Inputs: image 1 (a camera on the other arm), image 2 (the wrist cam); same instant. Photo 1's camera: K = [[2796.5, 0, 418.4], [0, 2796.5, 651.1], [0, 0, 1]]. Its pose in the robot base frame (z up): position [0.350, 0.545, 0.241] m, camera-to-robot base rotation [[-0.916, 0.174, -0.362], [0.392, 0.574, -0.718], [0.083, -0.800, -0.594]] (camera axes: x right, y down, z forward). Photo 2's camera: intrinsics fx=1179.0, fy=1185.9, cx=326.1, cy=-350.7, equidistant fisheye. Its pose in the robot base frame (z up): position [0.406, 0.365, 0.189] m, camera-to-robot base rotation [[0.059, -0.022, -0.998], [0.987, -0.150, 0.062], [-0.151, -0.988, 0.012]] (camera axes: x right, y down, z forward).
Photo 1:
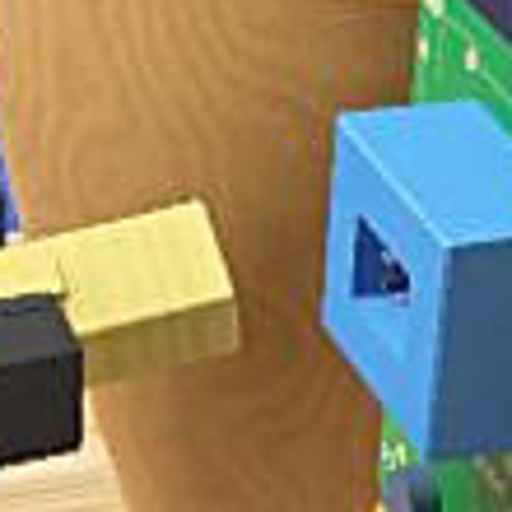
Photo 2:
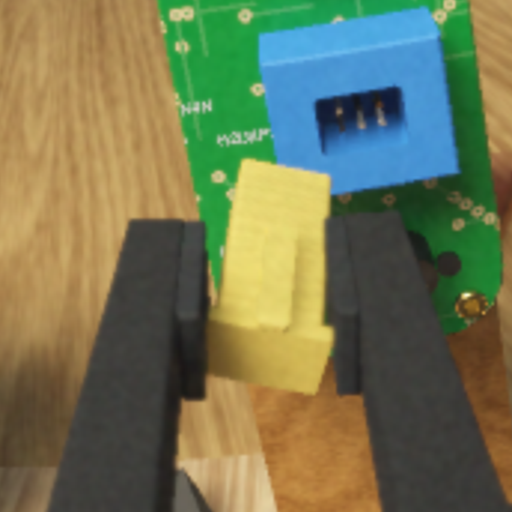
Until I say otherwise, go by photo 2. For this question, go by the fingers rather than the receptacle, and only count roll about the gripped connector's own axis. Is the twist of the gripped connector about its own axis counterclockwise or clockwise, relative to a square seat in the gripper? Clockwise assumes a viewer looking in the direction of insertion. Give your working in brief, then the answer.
Across its tip, its midline runs from [237, 181] to [326, 198]
Square in the fingers, that would run from [236, 188] to [327, 191]
So it's rolled about 12° clockwise
Final answer: clockwise

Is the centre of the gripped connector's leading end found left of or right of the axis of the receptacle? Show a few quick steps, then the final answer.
Tip at [281, 190], receptacle at [361, 121]
Gap along the axis ≈ 9.1 mm
Pushed straight in, it lands at [280, 159]
Its miss has a component of 86.4 px left
Scale that way ≈ 8.14 px/mm
Offset = 86.4 / 8.14 = 10.6 mm
Final answer: left

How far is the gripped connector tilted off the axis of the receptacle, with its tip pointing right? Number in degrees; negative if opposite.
7

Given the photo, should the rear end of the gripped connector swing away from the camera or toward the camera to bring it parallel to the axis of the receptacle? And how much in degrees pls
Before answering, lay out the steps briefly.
If it were straight, the gripped connector would be seen about 25° from end-on
It's seen about 38° from end-on
Its rear end leans 38 - 25 = 13° away from the camera, so its tip points toward the camera
Final answer: toward, 13 deg

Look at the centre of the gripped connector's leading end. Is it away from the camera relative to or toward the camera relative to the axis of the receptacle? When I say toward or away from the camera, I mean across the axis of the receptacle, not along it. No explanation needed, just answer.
away

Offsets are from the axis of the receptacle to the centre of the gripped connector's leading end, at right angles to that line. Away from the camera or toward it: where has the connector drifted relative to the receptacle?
Away from it

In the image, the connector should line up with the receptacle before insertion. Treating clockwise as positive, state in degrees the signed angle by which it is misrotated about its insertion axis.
+21°

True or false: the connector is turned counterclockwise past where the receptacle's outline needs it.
False
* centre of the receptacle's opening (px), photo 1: [380, 288]
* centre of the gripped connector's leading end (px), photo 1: [222, 275]
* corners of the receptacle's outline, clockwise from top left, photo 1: [357, 210], [411, 276], [403, 366], [350, 298]
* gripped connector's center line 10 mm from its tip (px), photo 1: [102, 305]
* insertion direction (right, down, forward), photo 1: [0.92, -0.17, 0.36]
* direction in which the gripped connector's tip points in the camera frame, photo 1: [0.96, -0.26, 0.14]
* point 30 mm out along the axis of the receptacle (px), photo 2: [388, 229]
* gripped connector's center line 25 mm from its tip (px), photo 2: [265, 338]
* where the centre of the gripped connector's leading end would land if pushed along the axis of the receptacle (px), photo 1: [327, 261]
